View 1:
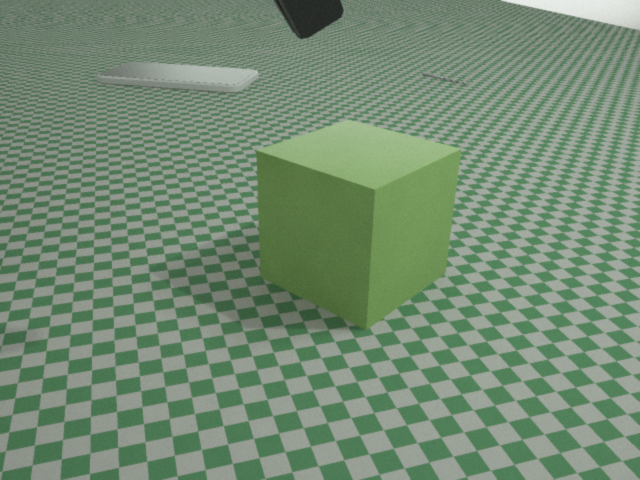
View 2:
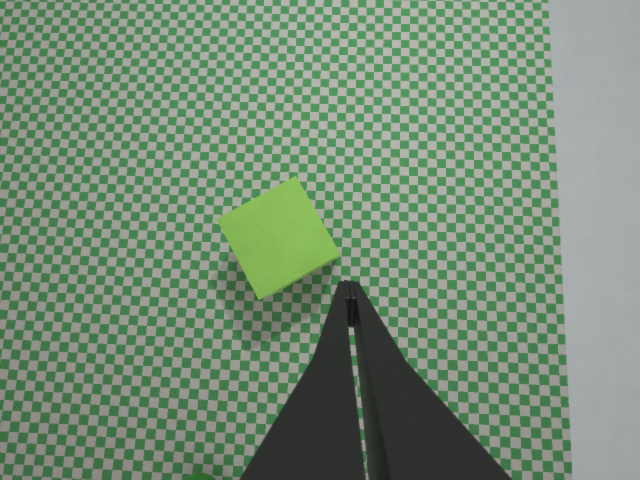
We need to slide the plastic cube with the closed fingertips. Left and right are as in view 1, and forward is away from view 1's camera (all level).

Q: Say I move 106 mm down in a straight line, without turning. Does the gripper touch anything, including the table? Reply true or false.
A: false
